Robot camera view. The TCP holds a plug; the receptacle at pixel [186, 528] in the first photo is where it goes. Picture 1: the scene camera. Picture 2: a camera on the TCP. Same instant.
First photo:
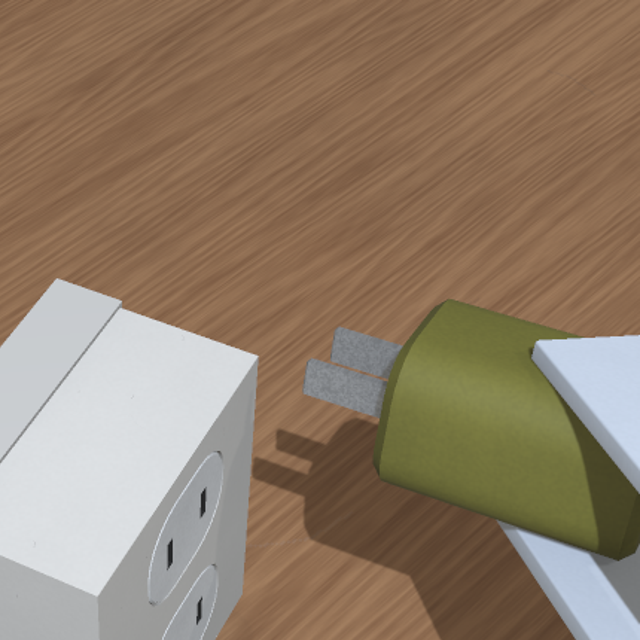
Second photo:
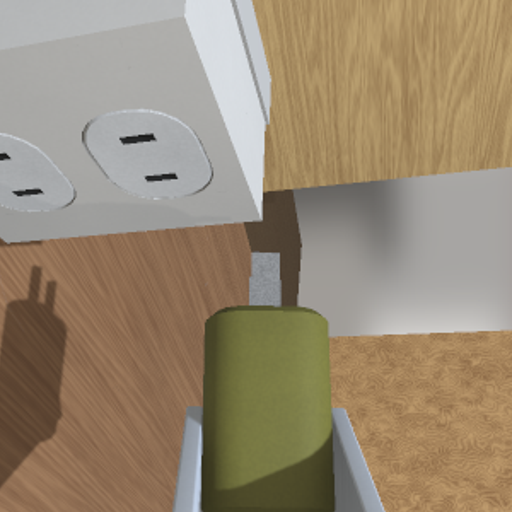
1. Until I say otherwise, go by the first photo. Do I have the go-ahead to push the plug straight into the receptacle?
No. Turn the plug 15° counterclockwise, as seen from its tail end. Shift the plug 34.9 mm down in the image and 6.7 mm towards the camera. Then guide it straight in.
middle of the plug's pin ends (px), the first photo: (319, 359)
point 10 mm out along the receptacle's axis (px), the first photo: (240, 549)
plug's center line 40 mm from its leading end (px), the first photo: (549, 430)
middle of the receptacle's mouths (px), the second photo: (149, 159)
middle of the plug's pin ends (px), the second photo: (263, 265)
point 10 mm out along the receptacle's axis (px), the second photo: (145, 203)
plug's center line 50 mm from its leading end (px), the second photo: (265, 479)
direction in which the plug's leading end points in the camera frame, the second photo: [0.01, -0.96, 0.27]
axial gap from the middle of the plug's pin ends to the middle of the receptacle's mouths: 9.6 mm
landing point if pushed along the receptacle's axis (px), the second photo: (265, 229)
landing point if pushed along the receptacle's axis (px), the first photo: (268, 341)
